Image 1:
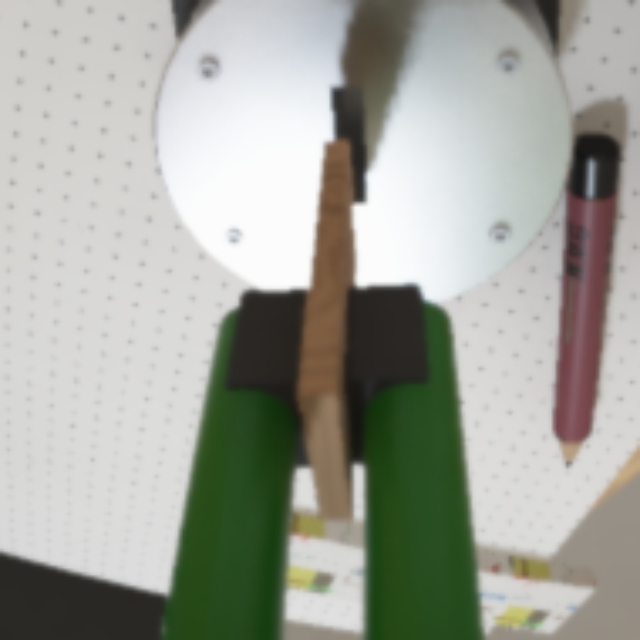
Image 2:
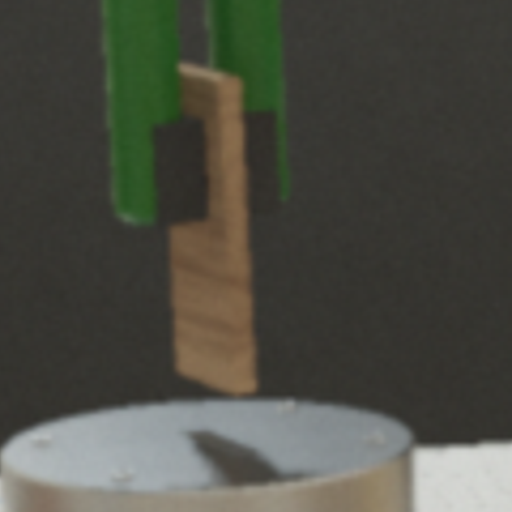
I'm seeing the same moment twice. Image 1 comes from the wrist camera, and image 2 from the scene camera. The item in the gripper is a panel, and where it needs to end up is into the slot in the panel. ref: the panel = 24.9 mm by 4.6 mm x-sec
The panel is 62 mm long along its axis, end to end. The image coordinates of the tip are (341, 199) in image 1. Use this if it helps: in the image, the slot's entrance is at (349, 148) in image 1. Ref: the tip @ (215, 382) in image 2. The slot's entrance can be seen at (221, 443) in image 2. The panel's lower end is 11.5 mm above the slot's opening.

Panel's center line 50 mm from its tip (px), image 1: (330, 396)
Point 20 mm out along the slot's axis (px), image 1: (343, 207)
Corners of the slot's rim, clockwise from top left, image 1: (329, 85), (363, 85), (369, 205), (337, 205)
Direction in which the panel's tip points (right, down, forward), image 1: [-0.03, -0.57, 0.82]
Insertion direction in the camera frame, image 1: [0.00, -0.59, 0.81]
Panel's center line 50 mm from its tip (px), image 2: (202, 133)
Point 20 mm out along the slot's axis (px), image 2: (218, 343)
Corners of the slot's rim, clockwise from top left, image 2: (178, 433), (206, 429), (266, 453), (236, 457)
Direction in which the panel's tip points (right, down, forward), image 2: [0.03, 0.98, 0.18]
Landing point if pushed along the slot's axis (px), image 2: (217, 438)
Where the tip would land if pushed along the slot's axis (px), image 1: (345, 166)
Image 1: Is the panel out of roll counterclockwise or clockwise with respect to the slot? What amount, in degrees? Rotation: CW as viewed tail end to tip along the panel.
Counterclockwise, 1.1°
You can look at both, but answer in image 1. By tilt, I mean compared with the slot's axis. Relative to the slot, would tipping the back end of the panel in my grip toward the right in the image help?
No
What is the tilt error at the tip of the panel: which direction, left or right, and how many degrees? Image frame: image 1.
Left, 1.6°
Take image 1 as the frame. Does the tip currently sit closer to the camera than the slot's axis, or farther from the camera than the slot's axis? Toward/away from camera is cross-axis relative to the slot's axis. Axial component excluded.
Farther
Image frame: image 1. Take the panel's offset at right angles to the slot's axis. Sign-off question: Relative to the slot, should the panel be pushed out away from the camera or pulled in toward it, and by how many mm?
In toward the camera, 4.1 mm
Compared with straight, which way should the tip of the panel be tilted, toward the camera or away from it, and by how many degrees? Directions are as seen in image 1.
Toward the camera, 1.7°
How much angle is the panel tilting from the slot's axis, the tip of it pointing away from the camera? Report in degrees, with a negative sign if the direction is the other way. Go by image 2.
+2.1
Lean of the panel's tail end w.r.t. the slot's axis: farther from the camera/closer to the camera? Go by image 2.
Closer
